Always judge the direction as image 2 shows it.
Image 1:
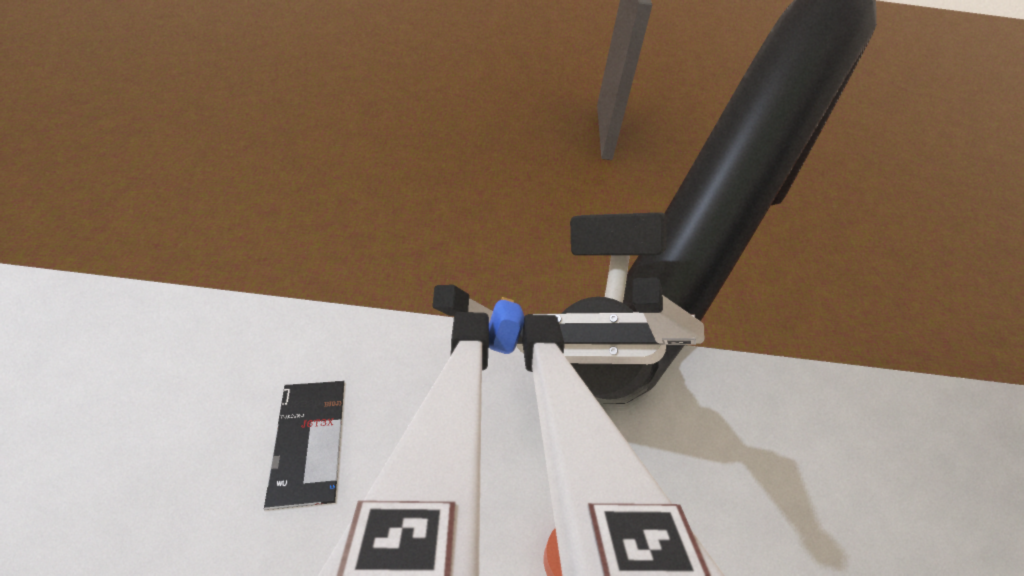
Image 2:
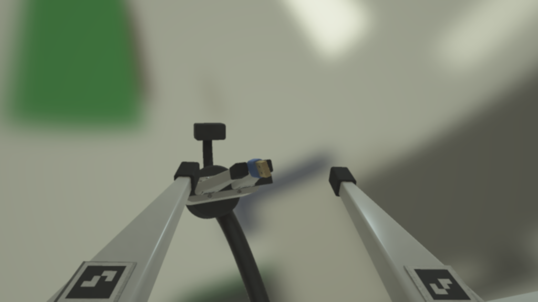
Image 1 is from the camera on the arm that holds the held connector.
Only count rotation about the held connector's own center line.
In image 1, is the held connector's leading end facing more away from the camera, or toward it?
Away
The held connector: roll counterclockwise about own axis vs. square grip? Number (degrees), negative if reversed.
15.7
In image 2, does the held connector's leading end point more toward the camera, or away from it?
Toward
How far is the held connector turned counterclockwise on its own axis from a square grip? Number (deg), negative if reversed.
15.7
